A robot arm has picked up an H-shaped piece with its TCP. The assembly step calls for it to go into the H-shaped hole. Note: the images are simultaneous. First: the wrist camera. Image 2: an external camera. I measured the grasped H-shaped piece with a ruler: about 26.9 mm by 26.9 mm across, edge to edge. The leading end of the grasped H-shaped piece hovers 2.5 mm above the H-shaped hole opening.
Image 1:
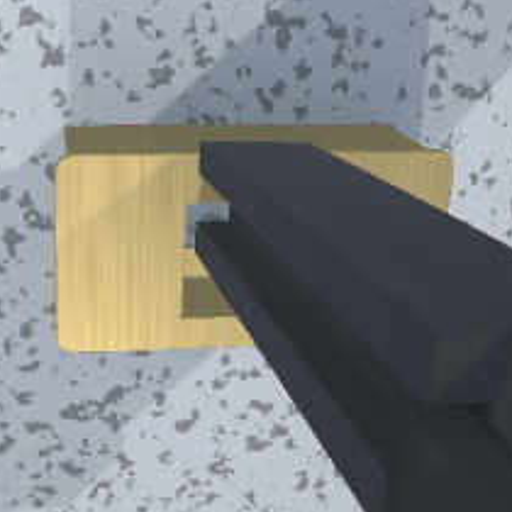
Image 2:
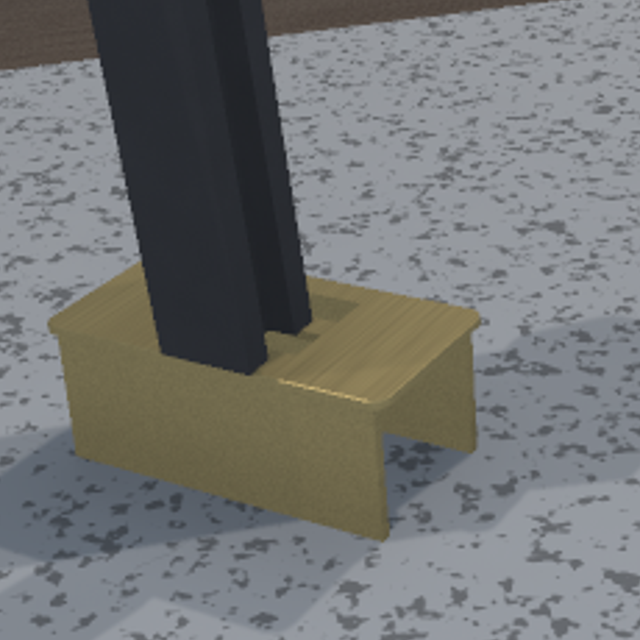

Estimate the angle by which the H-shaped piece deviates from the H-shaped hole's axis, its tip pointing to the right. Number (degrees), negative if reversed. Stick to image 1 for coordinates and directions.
-1

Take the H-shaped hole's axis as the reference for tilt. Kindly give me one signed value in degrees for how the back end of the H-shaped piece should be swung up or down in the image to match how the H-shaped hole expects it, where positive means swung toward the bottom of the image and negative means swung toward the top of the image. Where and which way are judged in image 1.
+5°

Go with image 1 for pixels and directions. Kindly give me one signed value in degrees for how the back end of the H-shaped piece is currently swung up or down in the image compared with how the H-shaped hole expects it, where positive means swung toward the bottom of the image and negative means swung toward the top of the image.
-5°

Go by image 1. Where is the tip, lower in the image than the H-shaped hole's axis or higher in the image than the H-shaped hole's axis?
Higher

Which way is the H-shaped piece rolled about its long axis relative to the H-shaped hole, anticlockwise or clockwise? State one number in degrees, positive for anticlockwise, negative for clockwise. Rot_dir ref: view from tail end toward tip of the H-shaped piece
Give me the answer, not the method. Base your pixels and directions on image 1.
-1

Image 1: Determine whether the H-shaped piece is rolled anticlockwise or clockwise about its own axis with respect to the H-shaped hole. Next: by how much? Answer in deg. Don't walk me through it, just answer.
Clockwise, 1°
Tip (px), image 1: [252, 197]
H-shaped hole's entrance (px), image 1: [244, 260]
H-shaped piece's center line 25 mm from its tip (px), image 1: [282, 224]
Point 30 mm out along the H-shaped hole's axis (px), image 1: [275, 312]
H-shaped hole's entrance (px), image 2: [278, 317]
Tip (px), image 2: [237, 337]
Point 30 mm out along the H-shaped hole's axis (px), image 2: [267, 208]
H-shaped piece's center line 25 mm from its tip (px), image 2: [220, 248]
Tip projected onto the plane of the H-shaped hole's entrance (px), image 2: [238, 346]
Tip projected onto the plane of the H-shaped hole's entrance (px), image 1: [249, 194]

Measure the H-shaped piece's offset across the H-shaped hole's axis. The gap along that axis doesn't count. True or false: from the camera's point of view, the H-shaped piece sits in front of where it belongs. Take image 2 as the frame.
True

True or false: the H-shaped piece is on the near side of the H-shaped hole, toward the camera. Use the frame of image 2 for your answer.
True
